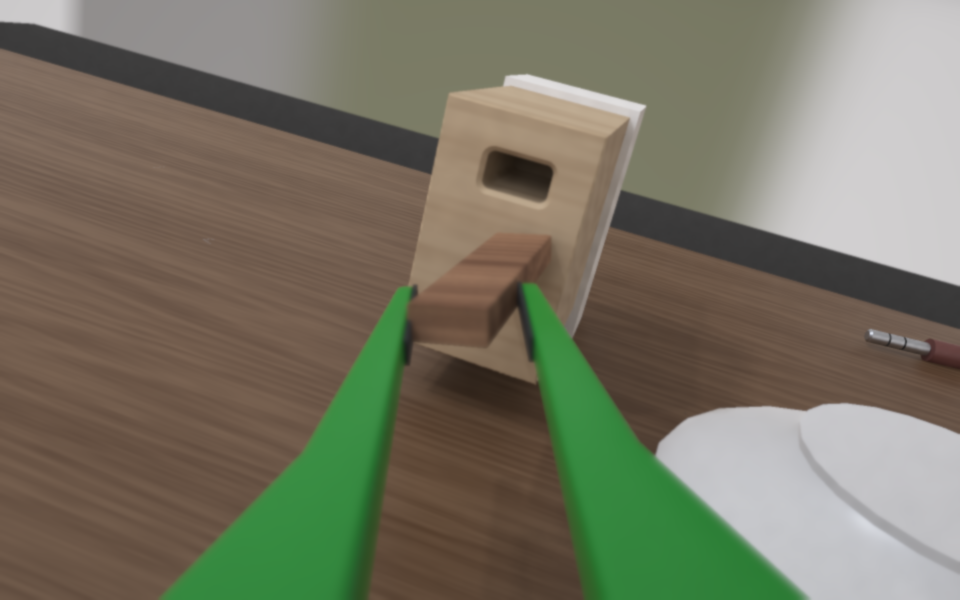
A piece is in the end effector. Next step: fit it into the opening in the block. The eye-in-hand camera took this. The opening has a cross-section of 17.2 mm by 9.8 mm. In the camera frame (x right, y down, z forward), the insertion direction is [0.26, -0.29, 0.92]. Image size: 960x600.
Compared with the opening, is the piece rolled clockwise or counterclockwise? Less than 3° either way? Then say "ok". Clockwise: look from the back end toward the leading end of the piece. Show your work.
Across its leading end, its midline runs from (495, 245) to (551, 248)
Matched to the opening, that would run from (496, 239) to (550, 255)
So it's rolled about 14° counterclockwise
=> Counterclockwise
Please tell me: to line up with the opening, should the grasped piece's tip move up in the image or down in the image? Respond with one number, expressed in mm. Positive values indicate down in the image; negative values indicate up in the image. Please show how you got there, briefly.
Leading end at (523, 247), opening at (516, 177)
Gap along the axis ≈ 1.5 mm
Pushed straight in, it lands at (524, 245)
Its miss has a component of 67.7 px down in the image
Scale that way ≈ 3.95 px/mm
Offset = 67.7 / 3.95 = 17.1 mm
=> -17.1
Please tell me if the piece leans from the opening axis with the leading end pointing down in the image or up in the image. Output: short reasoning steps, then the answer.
Leading end at (523, 247)
50 mm back along its center line: (471, 300)
If it were straight, that would be at (467, 307)
The difference has a component of 7.9 px up in the image
At about 5.03 px/mm, that's 7.9 / 5.03 = 1.6 mm
Its back end leans asin(1.6 / 50) = 2° that way, so its leading end points down in the image
=> Down
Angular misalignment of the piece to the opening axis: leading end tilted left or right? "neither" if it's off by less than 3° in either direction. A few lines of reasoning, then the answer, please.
Leading end at (523, 247)
50 mm back along its center line: (471, 300)
If it were straight, that would be at (467, 307)
The difference has a component of 4.1 px right
At about 5.11 px/mm, that's 4.1 / 5.11 = 0.8 mm
Its back end leans asin(0.8 / 50) = 1° that way, so its leading end points left
=> neither
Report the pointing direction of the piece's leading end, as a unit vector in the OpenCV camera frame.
[0.25, -0.27, 0.93]
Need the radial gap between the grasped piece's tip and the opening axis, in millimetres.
17.3 mm
